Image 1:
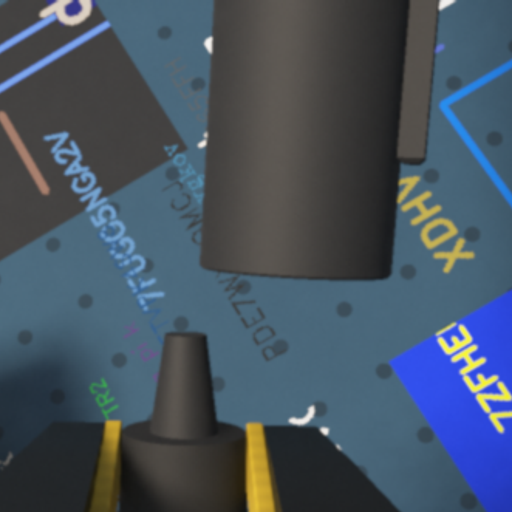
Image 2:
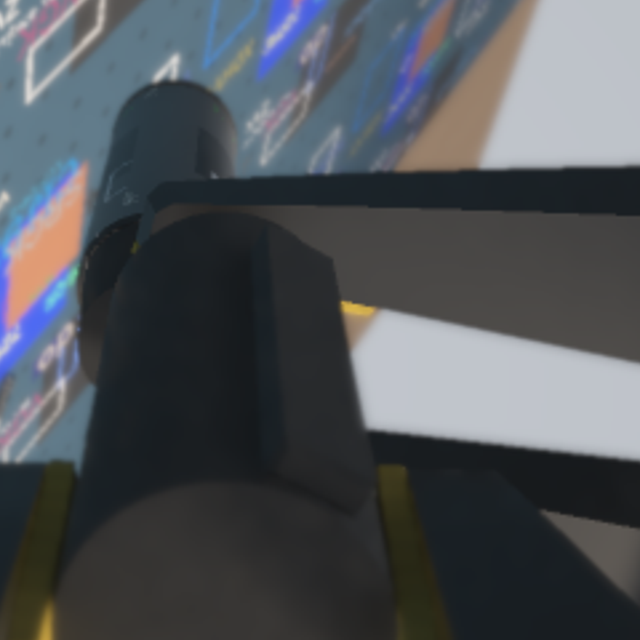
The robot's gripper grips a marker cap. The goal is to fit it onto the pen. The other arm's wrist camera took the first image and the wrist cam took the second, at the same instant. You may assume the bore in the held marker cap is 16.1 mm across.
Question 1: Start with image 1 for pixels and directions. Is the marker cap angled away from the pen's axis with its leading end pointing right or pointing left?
left
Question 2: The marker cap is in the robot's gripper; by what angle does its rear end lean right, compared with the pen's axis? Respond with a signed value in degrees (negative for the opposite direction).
2
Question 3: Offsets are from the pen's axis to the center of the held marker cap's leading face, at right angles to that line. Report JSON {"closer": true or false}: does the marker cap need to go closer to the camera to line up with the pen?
{"closer": false}
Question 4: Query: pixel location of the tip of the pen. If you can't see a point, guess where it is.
(185, 334)
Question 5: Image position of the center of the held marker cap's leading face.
(294, 272)
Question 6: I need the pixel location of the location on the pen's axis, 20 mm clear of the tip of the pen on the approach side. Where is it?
(188, 145)
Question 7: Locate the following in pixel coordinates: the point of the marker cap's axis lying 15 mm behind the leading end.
(304, 121)
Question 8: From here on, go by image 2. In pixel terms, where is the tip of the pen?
(141, 389)
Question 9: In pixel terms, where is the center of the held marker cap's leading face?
(223, 320)
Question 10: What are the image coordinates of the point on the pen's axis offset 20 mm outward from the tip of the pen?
(129, 485)
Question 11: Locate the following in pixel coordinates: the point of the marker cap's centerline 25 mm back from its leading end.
(223, 431)
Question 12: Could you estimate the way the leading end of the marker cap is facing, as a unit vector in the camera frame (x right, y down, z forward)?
[0.02, -0.35, 0.94]
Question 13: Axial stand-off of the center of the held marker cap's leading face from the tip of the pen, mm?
7.2 mm
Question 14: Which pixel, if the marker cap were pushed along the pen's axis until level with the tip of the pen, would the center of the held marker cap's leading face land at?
(224, 292)
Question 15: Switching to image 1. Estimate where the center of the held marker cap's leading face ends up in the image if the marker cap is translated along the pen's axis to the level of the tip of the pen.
(291, 341)
